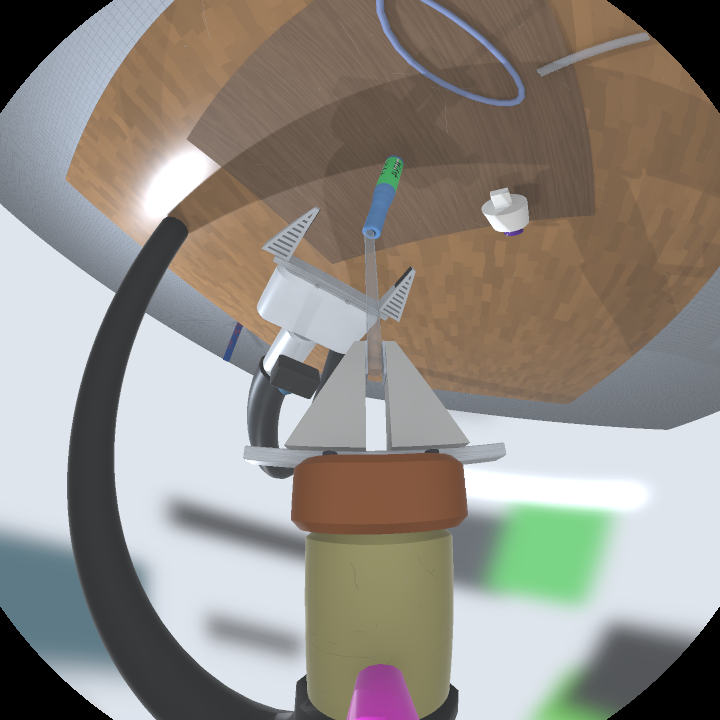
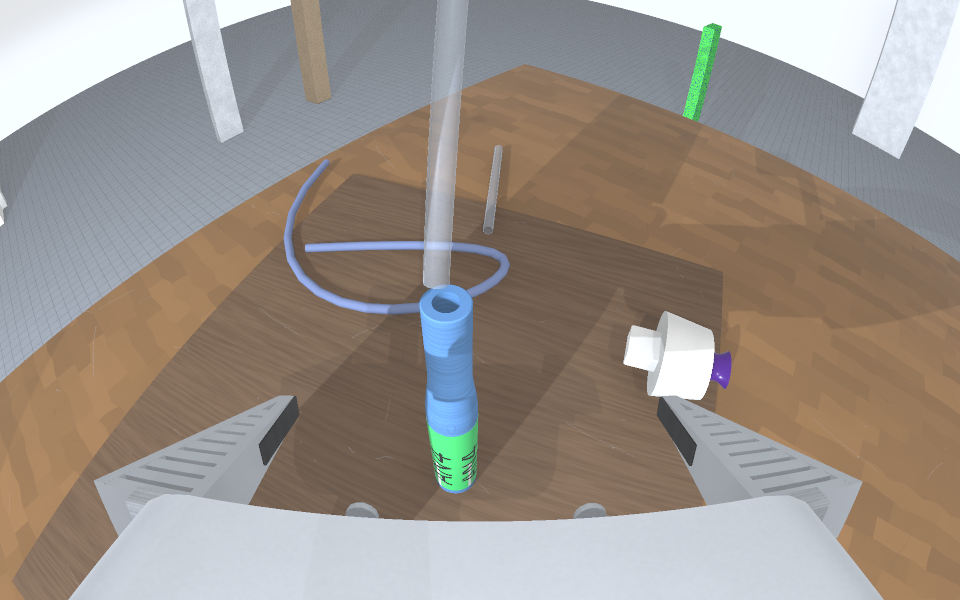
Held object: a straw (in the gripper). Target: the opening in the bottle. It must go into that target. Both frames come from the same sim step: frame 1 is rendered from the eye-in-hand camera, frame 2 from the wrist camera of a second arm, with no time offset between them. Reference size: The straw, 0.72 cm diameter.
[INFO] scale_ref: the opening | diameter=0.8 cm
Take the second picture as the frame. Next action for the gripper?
Swing the straw's tail end 5° left and 19° closer to the camera, pivoting on its leading end. Move the straw 2.4 mm right and 3.0 mm closer to the camera. Then push it straight in.
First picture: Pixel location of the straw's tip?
[369, 233]
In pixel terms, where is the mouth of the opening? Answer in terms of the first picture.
[371, 233]
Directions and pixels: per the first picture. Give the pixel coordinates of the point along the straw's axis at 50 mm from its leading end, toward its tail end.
[371, 272]
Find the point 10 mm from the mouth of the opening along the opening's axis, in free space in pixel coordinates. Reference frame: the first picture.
[368, 241]
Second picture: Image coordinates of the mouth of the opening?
[446, 302]
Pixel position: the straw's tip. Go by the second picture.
[436, 283]
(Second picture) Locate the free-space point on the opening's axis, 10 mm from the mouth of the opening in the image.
[444, 276]
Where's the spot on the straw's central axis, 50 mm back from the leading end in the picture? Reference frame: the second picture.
[446, 94]
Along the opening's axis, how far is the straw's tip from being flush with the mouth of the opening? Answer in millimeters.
4.7 mm
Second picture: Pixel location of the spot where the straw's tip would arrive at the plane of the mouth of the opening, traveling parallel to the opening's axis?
[436, 295]
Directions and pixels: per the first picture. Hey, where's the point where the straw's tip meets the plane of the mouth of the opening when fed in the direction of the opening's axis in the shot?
[370, 229]
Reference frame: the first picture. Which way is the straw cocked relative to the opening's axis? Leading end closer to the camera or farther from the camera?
Farther
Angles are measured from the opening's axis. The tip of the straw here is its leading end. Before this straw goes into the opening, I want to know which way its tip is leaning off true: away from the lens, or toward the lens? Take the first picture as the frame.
Away from the lens
